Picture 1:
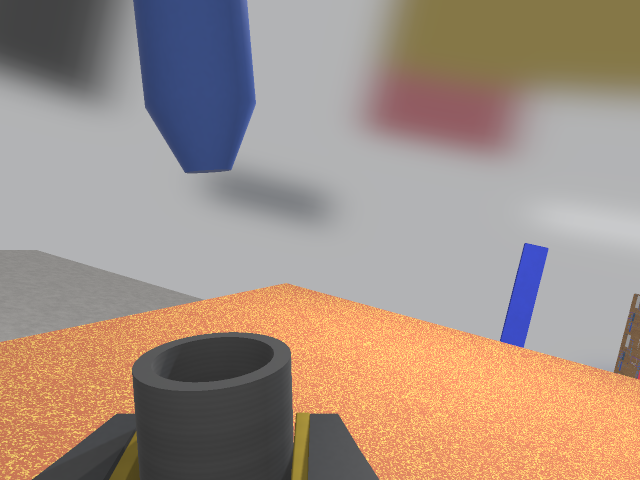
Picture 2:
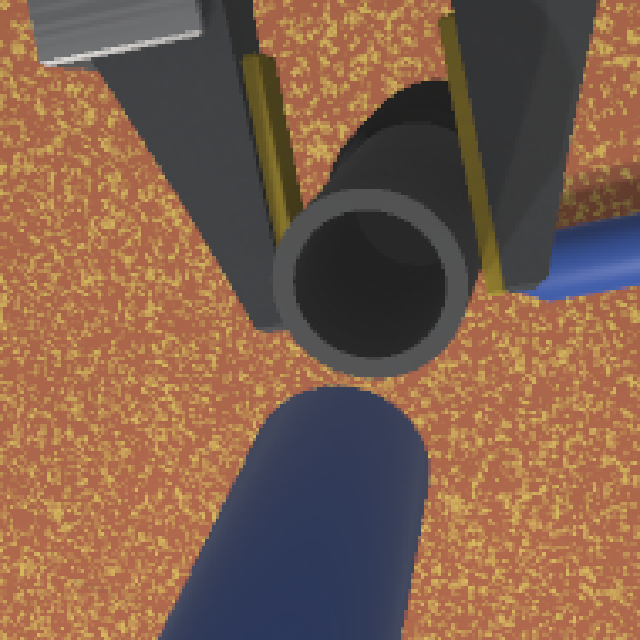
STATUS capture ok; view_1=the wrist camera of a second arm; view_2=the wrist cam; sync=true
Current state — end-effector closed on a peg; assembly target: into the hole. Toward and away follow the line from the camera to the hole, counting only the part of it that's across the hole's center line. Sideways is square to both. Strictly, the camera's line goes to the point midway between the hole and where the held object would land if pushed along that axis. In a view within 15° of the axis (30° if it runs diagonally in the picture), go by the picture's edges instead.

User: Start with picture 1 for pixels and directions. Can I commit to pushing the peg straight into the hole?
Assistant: Not yet. Swing the peg's rear end 3° to the right, pivoting on its leading end. Shift the peg 6.0 mm nearer to the camera. Then push it straight in.
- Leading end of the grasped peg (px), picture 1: [208, 171]
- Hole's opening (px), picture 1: [214, 356]
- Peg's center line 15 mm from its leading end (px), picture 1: [196, 49]
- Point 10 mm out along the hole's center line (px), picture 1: [210, 274]
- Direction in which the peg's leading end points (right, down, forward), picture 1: [0.07, 0.99, 0.11]
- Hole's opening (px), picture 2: [369, 285]
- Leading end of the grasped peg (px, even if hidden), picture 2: [353, 430]
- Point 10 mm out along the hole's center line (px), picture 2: [350, 317]
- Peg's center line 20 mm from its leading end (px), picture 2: [317, 540]
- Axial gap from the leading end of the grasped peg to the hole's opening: 22.2 mm
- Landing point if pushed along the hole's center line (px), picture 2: [394, 343]
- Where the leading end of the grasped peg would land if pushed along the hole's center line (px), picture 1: [216, 340]

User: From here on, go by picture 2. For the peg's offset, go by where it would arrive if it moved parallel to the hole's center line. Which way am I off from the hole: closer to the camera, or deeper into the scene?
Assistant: Deeper into the scene.

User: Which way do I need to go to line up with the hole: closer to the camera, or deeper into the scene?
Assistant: Closer to the camera.
